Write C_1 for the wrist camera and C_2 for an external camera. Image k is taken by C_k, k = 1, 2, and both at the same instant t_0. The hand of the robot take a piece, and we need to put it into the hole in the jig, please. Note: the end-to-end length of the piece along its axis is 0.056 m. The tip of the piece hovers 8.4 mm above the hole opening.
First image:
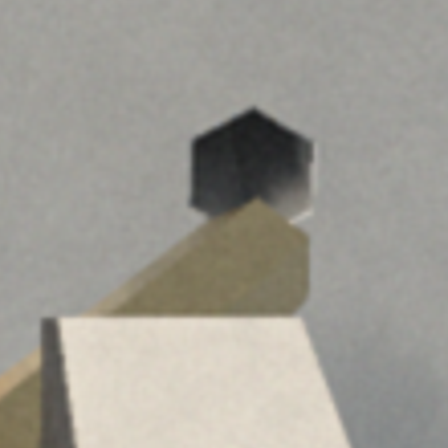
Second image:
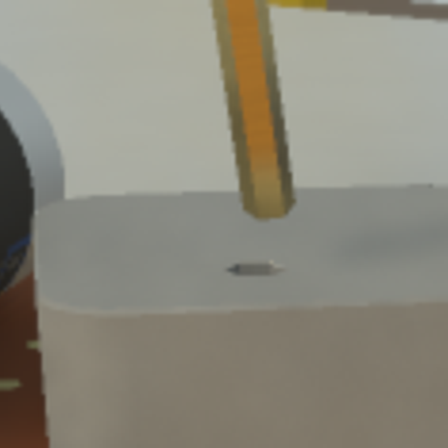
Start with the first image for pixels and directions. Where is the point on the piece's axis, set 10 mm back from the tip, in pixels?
(206, 303)

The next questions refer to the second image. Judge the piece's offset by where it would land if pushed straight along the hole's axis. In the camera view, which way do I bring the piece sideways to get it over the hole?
To the left

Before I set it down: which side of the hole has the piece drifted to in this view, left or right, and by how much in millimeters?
Right, 2.2 millimeters

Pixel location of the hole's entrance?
(256, 269)

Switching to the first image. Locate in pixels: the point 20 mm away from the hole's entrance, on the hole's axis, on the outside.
(275, 301)

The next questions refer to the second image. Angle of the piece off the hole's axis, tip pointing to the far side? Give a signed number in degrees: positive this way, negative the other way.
+19

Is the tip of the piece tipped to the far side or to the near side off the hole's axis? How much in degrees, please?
19° to the far side

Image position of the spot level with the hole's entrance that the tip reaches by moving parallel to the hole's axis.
(272, 269)

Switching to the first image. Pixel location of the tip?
(255, 260)

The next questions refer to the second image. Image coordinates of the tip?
(269, 206)

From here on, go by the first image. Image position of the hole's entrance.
(251, 175)

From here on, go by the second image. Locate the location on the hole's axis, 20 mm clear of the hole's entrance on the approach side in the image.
(248, 118)

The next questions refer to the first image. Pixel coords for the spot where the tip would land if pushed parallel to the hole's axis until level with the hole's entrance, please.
(246, 210)

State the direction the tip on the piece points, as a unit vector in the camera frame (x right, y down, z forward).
[0.39, -0.02, 0.92]

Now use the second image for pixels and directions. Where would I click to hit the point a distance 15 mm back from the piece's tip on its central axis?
(254, 105)
